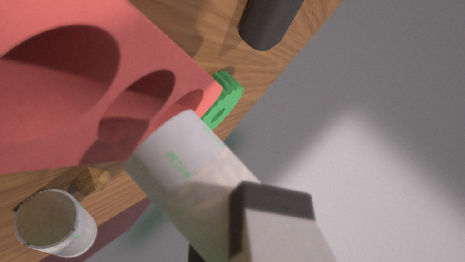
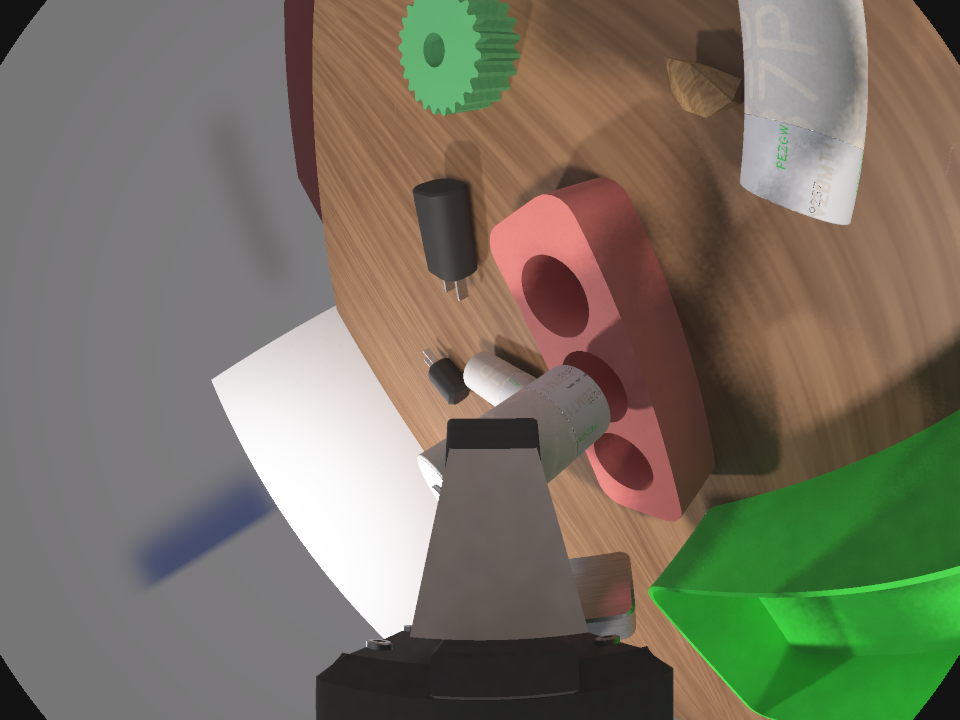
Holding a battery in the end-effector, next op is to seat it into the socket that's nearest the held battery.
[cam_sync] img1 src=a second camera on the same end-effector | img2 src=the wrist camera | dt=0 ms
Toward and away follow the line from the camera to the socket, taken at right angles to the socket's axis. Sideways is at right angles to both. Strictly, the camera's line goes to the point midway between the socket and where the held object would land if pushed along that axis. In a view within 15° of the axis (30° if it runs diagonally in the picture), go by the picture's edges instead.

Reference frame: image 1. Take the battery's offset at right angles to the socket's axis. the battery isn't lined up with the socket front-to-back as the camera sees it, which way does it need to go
forward, toward the camera

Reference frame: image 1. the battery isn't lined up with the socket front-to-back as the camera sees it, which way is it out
back, away from the camera

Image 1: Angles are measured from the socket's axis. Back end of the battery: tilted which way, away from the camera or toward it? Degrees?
Away from the camera, 4°

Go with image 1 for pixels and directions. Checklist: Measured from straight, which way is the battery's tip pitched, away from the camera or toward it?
The tip is pitched 4° toward the camera.
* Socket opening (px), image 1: [139, 107]
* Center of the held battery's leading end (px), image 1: [159, 139]
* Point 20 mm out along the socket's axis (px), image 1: [187, 154]
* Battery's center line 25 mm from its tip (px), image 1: [217, 202]
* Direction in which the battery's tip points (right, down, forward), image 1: [-0.69, -0.72, 0.07]
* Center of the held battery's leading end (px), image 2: [577, 401]
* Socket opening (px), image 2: [593, 388]
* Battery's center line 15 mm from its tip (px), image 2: [544, 427]
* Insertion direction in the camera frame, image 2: [0.78, -0.49, 0.39]
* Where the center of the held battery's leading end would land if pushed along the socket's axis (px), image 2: [597, 383]
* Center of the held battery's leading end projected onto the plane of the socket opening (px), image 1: [135, 115]

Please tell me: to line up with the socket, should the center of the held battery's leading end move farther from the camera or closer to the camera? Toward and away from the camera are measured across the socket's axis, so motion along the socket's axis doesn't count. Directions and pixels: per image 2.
Farther
